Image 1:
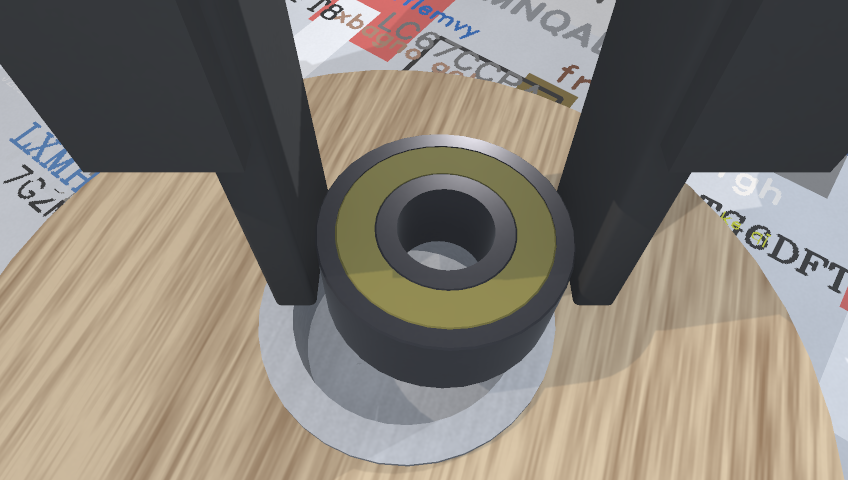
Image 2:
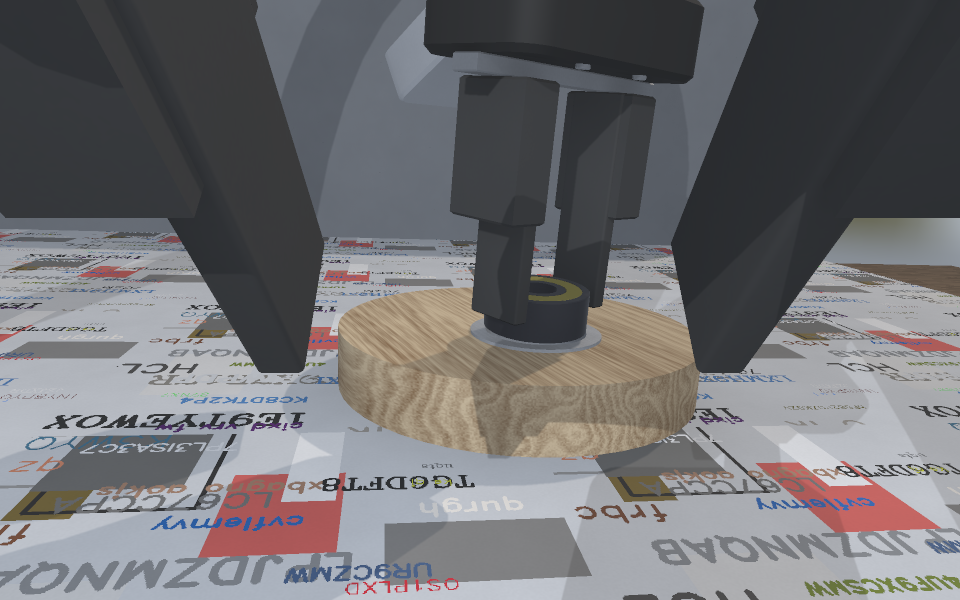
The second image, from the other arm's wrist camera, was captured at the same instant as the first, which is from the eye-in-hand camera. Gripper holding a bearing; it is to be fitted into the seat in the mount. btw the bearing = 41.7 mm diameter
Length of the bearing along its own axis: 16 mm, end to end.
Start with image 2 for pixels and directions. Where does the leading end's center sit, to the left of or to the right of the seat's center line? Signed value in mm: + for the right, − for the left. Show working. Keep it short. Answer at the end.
Leading end at (534, 325), seat at (535, 330)
Gap along the axis ≈ 4.2 mm
Pushed straight in, it lands at (533, 335)
Its miss has a component of 1.3 px to the left
Scale that way ≈ 2.42 px/mm
Offset = 1.3 / 2.42 = 0.5 mm
Answer: -0.5
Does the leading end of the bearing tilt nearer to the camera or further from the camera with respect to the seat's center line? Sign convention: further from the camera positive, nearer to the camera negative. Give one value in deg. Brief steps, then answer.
If it were straight, the bearing would be seen about 75° from end-on
It's seen about 71° from end-on
Its top leans 75 - 71 = 4° nearer to the camera, so its leading end points further from the camera
Answer: +4
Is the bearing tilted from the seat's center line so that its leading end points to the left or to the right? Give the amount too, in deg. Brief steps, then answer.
Leading end at (534, 325)
10 mm back along its center line: (536, 301)
If it were straight, that would be at (536, 301)
The difference has a component of 0.6 px to the right
At about 2.48 px/mm, that's 0.6 / 2.48 = 0.2 mm
Its top leans asin(0.2 / 10) = 1° that way, so its leading end points to the left
Answer: left, 1°
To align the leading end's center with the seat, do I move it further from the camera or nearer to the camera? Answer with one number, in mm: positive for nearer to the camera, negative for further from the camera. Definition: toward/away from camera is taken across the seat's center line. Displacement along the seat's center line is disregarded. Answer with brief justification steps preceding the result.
Image 2: leading end at (534, 325), seat at (535, 330)
Image 1: leading end at (439, 277), seat at (407, 308)
Let g be the gap along the axis, d the offset away from image 2's camera, and s the offset to the right in image 2
s ≈ -0.5 mm
In image 2 it looks 2.1 mm out along the axis: 0.96 g + 0.26 d = 2.1
In image 1 it looks 6.3 mm across the axis (right is positive): -0.81 d - 0.58 s = 6.3
Solving: g = 4.2 mm, d = -7.4 mm
Answer: -7.4
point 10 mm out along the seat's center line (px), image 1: (405, 284)
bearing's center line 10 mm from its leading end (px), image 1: (443, 247)
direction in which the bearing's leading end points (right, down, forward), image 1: [-0.04, 0.56, 0.83]
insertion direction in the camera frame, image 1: [0.00, 0.50, 0.87]
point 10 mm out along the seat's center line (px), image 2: (537, 307)
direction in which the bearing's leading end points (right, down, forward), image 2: [-0.06, 0.96, 0.29]
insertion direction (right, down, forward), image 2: [-0.04, 0.97, 0.22]
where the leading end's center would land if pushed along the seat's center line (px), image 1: (439, 287)
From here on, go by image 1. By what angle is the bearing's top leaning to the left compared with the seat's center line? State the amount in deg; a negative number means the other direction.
-2
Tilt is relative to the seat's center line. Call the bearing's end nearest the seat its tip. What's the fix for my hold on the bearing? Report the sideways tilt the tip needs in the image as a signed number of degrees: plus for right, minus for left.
2°
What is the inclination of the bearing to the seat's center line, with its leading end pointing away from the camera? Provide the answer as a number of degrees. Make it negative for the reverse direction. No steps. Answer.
-4
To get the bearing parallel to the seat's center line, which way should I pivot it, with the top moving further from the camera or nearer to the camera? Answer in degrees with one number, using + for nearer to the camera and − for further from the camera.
+4
